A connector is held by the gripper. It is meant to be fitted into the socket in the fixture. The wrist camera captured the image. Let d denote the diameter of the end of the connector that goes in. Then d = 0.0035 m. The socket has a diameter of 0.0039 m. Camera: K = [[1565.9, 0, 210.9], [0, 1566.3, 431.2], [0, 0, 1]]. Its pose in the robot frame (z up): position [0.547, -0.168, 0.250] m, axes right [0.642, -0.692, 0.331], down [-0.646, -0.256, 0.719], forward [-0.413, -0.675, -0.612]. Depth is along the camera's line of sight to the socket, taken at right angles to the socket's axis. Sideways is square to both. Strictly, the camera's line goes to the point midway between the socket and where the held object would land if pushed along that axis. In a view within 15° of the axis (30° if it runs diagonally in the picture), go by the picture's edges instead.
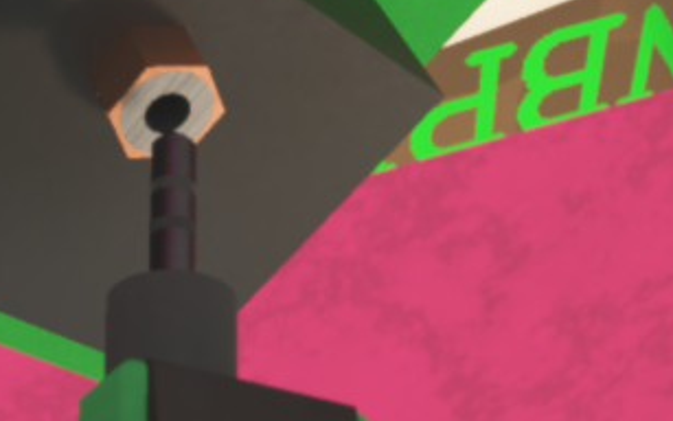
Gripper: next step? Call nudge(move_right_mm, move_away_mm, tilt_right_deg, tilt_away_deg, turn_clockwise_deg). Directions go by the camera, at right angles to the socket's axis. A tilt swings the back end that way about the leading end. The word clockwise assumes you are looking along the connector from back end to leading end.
nudge(0.6, 1.0, 24, -11, 0)

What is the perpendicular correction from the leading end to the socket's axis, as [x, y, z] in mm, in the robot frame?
[0.0, -1.2, 0.0]

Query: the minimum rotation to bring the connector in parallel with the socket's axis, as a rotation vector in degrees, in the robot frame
[2, 26, 0]
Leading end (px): [173, 140]
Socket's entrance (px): [167, 112]
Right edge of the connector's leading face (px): [188, 138]
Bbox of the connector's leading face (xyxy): [157, 131, 189, 149]
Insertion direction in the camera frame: [-0.33, -0.72, 0.61]
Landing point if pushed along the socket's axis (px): [156, 107]
